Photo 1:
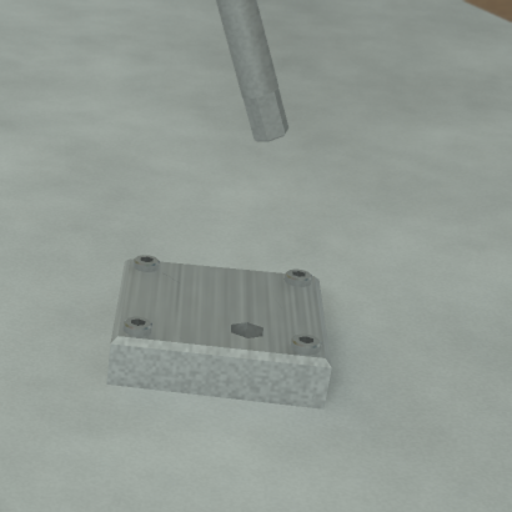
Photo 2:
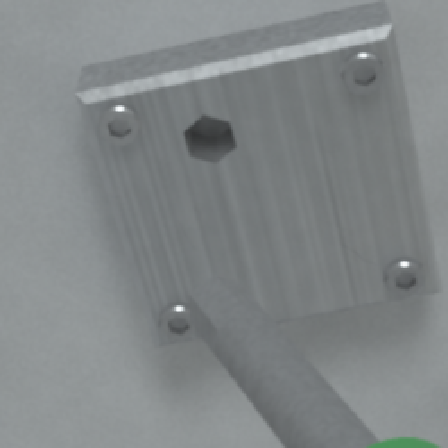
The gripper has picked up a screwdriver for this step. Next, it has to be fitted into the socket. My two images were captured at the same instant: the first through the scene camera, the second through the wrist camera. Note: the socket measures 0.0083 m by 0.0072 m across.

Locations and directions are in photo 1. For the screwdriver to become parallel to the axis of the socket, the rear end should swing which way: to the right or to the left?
Right

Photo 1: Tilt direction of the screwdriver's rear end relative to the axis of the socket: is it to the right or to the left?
Left

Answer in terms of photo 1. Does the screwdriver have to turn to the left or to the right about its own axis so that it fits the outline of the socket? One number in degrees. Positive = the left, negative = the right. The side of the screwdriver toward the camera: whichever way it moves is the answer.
-13

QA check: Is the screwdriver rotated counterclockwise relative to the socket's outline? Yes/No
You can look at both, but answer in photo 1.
No

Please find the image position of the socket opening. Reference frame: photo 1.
(247,330)

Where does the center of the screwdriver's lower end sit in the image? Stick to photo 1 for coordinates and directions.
(272,136)

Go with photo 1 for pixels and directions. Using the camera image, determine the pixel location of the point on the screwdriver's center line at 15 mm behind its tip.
(254,68)

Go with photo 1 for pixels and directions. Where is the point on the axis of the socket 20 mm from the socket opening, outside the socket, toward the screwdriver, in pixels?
(259,249)

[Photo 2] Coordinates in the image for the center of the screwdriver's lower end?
(214,301)

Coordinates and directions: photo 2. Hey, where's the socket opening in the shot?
(209,139)

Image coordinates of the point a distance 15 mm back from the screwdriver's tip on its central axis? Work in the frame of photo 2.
(262,361)

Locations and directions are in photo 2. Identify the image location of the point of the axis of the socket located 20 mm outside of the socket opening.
(208,202)

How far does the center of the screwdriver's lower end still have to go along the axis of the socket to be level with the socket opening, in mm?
45.8 mm

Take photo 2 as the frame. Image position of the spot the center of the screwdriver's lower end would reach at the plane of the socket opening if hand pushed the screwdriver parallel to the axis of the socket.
(216,137)

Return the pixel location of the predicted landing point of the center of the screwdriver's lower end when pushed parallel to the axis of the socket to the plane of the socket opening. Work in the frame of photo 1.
(242,329)

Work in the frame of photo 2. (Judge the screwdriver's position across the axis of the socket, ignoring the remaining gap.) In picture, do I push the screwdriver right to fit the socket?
No
